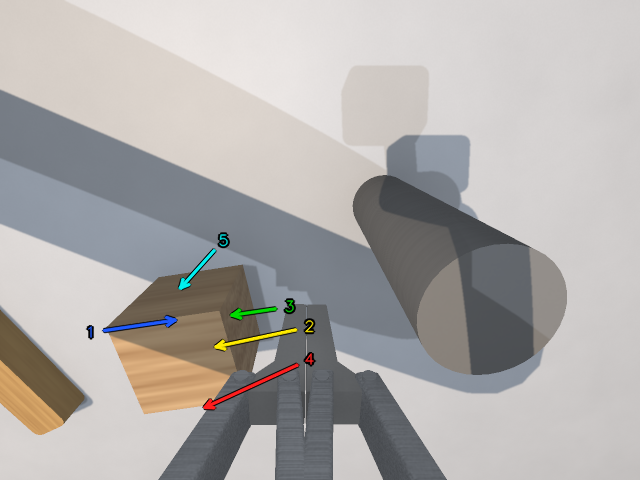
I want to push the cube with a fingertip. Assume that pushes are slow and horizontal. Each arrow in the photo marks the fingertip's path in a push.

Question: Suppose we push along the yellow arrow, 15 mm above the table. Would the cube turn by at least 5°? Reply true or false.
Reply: true
